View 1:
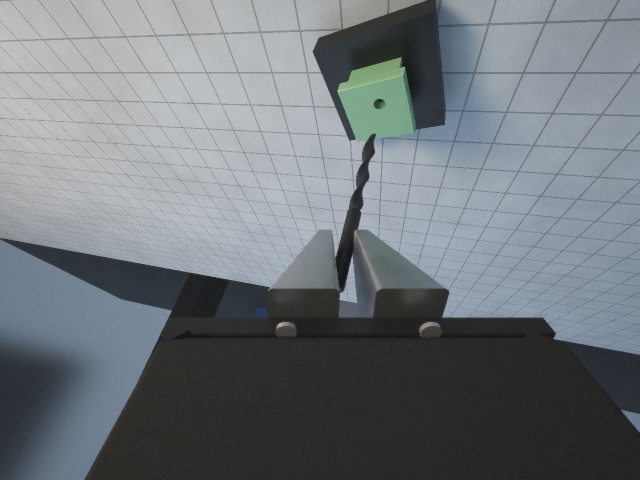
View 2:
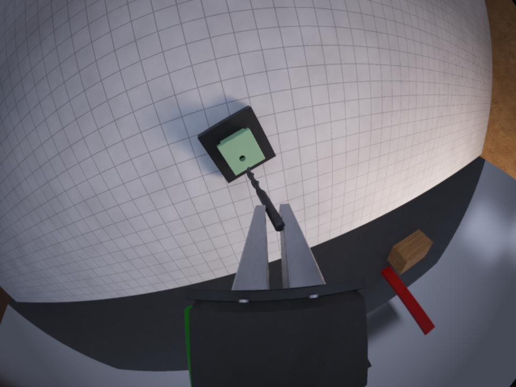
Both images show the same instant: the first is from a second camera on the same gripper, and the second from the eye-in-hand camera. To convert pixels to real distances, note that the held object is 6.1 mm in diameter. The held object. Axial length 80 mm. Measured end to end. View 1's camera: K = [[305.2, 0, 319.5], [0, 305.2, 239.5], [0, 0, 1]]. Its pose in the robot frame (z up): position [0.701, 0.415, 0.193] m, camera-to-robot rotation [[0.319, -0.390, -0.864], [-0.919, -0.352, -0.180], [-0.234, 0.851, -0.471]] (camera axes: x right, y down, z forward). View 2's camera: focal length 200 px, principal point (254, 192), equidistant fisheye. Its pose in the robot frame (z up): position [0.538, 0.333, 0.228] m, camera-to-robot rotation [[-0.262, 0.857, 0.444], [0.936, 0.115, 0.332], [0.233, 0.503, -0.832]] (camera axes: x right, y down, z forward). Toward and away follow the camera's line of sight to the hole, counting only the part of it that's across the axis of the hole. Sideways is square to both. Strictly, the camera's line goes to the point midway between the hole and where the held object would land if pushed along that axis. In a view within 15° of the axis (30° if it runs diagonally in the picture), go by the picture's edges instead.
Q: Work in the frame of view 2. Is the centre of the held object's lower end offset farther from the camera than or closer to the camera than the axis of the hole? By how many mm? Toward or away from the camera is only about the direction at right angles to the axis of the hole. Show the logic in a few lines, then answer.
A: View 2: leading end at (248, 169), hole at (242, 158)
View 1: leading end at (372, 137), hole at (379, 104)
Let g be the gap along the axis, d the offset away from view 2's camera, and s the offset to the right in view 2
s ≈ -0.2 mm
In view 2 it looks 11.0 mm out along the axis: 0.4 g + 0.92 d = 11.0
In view 1 it looks 15.1 mm out along the axis: 0.59 g - 0.75 d + 0.29 s = 15.1
Solving: g = 26.3 mm, d = 0.5 mm
Answer: Farther, 0.5 mm
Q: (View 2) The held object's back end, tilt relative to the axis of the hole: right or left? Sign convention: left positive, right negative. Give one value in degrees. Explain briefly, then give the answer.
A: Leading end at (248, 169)
50 mm back along its center line: (264, 199)
If it were straight, that would be at (263, 201)
The difference has a component of 1.7 px right
At about 1.54 px/mm, that's 1.7 / 1.54 = 1.1 mm
Its back end leans asin(1.1 / 50) = 1° that way, so its leading end points left
Answer: -1
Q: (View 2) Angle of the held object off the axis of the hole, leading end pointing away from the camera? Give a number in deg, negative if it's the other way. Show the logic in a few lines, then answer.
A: If it were straight, the held object would be seen about 27° from end-on
It's seen about 26° from end-on
Its back end leans 27 - 26 = 1° closer to the camera, so its leading end points farther from the camera
Answer: 1
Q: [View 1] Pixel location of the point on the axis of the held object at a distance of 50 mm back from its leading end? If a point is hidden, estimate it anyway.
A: (351, 223)
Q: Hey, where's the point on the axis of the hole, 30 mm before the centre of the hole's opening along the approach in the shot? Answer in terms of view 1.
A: (370, 143)
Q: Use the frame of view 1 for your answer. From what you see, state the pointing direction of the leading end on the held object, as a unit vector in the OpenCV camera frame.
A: [0.24, -0.86, 0.44]
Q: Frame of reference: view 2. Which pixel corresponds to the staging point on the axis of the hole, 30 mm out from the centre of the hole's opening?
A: (248, 171)
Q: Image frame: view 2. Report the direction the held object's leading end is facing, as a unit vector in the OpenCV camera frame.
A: [-0.24, -0.47, 0.85]
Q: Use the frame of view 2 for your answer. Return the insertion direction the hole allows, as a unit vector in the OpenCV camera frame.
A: [-0.23, -0.50, 0.83]
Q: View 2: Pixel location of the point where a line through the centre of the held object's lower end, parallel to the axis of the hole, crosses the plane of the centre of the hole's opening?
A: (242, 159)
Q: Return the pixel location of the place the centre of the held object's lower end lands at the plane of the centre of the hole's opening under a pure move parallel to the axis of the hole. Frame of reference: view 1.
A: (379, 103)
